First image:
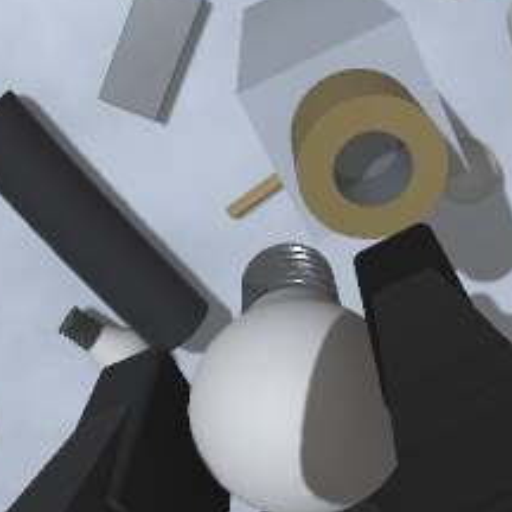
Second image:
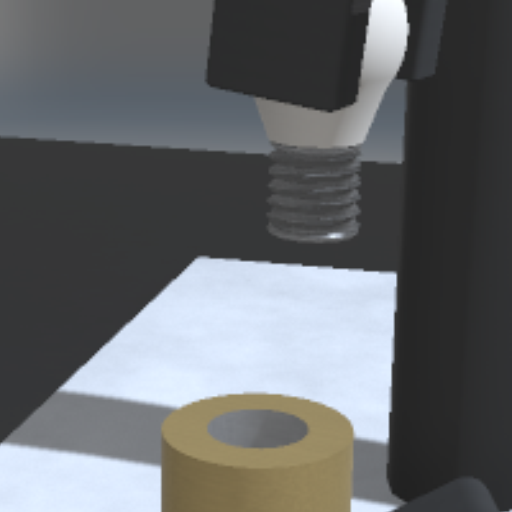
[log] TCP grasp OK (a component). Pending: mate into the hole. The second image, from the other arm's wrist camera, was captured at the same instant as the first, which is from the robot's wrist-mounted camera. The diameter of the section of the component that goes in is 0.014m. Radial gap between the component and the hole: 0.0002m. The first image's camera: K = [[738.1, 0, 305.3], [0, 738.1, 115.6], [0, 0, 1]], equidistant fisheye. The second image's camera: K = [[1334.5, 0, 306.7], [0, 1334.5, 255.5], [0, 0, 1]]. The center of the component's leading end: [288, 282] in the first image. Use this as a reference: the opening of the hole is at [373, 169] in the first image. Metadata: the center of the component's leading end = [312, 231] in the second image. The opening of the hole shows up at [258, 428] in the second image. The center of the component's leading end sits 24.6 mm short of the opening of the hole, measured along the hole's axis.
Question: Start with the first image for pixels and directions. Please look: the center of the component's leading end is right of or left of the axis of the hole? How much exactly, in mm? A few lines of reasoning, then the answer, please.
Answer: Leading end at [288, 282], hole at [373, 169]
Gap along the axis ≈ 24.6 mm
Pushed straight in, it lands at [281, 215]
Its miss has a component of 100.7 px left
Scale that way ≈ 5.65 px/mm
Offset = 100.7 / 5.65 = 17.8 mm
Final answer: 17.8 mm left
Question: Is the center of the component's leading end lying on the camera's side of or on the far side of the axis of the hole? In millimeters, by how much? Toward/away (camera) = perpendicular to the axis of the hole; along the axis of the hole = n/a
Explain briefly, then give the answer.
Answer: The first image: leading end at [288, 282], hole at [373, 169]
The second image: leading end at [312, 231], hole at [258, 428]
Let g be the gap along the axis, d the offset away from the first image's camera, and s the offset to the right in the first image
s ≈ -17.8 mm
In the first image it looks 10.1 mm out along the axis: 0.38 g + 0.91 d + 0.17 s = 10.1
In the second image it looks 29.1 mm out along the axis: 0.92 g + 0.23 d - 0.31 s = 29.1
Solving: g = 24.6 mm, d = 4.2 mm
Final answer: 4.2 mm to the far side
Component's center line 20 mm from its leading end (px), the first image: [296, 359]
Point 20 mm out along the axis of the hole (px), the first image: [394, 215]
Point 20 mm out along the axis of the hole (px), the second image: [261, 292]
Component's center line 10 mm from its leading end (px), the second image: [315, 165]
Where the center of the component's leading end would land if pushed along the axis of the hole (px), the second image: [307, 387]
